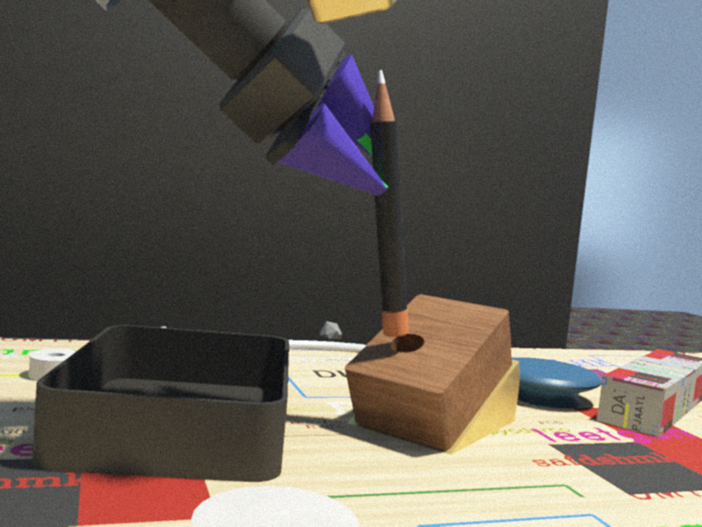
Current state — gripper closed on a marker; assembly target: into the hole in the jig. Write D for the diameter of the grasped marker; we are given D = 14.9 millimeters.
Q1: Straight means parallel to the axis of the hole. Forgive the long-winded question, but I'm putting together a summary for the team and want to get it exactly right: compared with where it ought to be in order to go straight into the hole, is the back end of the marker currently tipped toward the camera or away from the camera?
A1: Away
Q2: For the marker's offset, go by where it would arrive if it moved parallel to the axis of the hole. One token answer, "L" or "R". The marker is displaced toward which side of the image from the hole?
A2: L
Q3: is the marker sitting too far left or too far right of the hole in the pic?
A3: too far left
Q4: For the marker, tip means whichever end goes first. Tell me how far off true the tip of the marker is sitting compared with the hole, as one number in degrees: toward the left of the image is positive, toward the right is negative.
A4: 5°
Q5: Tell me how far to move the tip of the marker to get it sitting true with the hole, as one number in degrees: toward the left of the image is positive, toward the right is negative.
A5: -5°
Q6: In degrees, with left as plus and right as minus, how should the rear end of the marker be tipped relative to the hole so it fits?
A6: +5°
